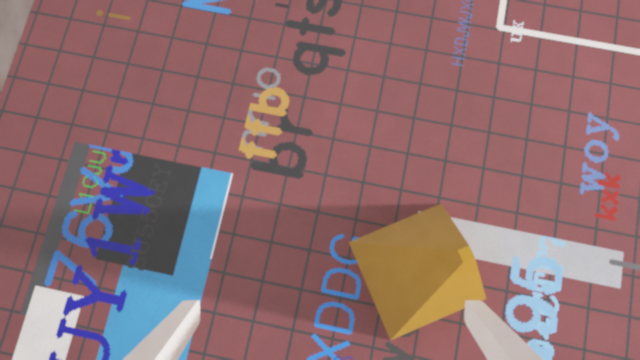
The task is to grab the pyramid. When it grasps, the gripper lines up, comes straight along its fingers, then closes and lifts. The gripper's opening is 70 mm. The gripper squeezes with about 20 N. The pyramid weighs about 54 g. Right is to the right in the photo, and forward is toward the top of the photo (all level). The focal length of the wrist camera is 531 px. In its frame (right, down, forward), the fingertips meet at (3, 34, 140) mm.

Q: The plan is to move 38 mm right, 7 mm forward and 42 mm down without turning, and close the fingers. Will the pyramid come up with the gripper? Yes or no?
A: Yes

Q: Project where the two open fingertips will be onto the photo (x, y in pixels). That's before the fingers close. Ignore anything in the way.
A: (339, 285) and (544, 285)

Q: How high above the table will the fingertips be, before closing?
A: 44 mm
